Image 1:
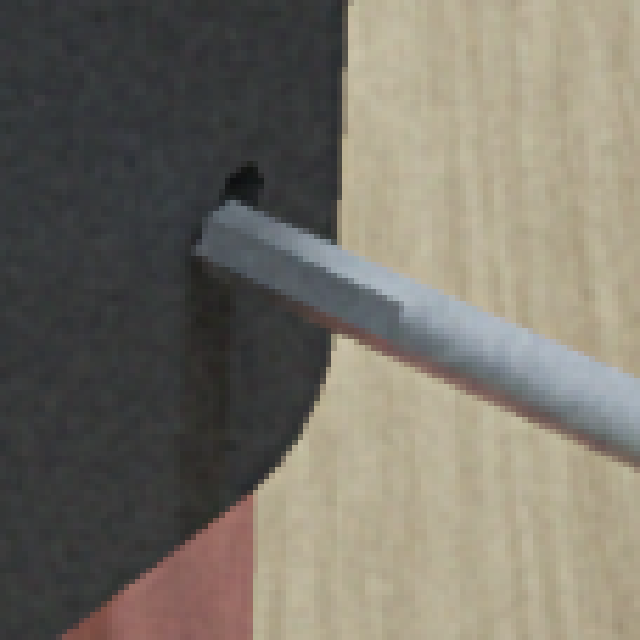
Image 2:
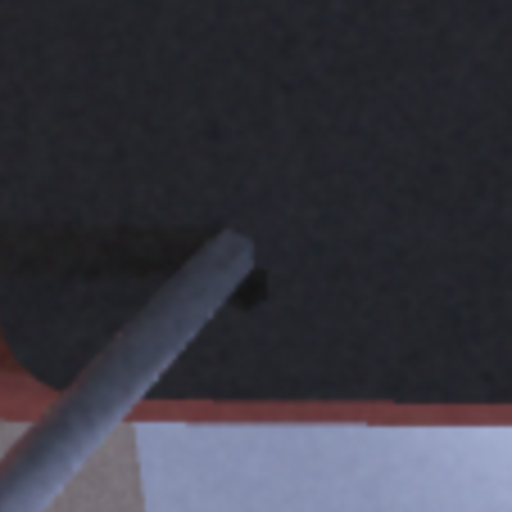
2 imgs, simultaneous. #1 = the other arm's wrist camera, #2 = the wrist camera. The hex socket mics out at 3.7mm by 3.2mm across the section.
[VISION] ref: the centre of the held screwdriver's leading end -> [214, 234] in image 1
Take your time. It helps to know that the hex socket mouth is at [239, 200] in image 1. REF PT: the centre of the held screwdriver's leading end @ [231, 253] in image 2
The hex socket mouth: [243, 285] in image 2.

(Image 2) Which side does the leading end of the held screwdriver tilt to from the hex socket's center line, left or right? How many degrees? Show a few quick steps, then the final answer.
Leading end at [231, 253]
50 mm back along its center line: [47, 455]
If it were straight, that would be at [105, 414]
The difference has a component of 61.4 px left
At about 18.67 px/mm, that's 61.4 / 18.67 = 3.3 mm
Its rear end leans asin(3.3 / 50) = 4° that way, so its leading end points right
Answer: Right, 4 degrees
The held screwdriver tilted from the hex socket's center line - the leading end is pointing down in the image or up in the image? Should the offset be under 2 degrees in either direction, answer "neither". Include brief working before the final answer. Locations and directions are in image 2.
Leading end at [231, 253]
50 mm back along its center line: [47, 455]
If it were straight, that would be at [105, 414]
The difference has a component of 41.6 px down in the image
At about 18.48 px/mm, that's 41.6 / 18.48 = 2.3 mm
Its rear end leans asin(2.3 / 50) = 3° that way, so its leading end points up in the image
Answer: Up
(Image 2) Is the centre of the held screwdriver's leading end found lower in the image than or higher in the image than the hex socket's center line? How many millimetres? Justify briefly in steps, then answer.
Leading end at [231, 253], hex socket at [243, 285]
Gap along the axis ≈ 0.3 mm
Pushed straight in, it lands at [231, 252]
Its miss has a component of 32.5 px up in the image
Scale that way ≈ 15.11 px/mm
Offset = 32.5 / 15.11 = 2.2 mm
Answer: Higher, 2.2 mm
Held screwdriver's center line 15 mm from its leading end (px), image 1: [518, 371]
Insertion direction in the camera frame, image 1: [-0.75, -0.29, 0.60]
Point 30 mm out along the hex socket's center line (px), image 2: [176, 377]
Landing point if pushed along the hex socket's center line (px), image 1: [209, 232]
